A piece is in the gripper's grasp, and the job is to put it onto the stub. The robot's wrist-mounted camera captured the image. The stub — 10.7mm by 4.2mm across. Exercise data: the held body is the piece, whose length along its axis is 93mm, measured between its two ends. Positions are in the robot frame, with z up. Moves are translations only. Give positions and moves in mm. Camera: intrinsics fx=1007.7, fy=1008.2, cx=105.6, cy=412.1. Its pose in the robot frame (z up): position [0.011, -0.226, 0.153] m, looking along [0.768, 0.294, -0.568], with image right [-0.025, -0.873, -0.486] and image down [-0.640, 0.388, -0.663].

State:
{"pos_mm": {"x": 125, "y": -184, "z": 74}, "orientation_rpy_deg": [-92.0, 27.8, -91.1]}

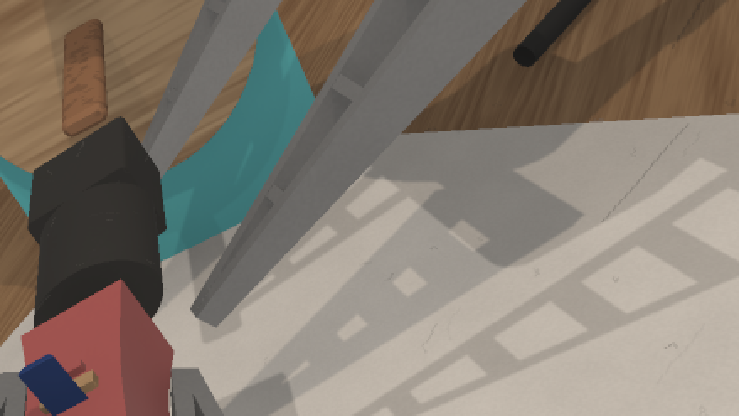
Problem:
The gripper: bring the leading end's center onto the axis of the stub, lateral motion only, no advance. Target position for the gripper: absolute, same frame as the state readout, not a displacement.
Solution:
{"x": 125, "y": -182, "z": 75}
